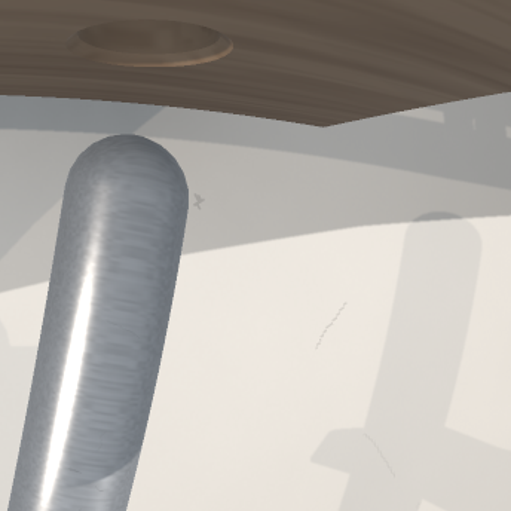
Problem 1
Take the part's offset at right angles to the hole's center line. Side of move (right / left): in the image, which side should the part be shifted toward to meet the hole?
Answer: Right

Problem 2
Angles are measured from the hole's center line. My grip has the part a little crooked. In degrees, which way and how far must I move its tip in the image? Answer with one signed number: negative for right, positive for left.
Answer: 8°

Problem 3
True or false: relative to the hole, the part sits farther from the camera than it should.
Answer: True

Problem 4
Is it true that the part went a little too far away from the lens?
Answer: Yes
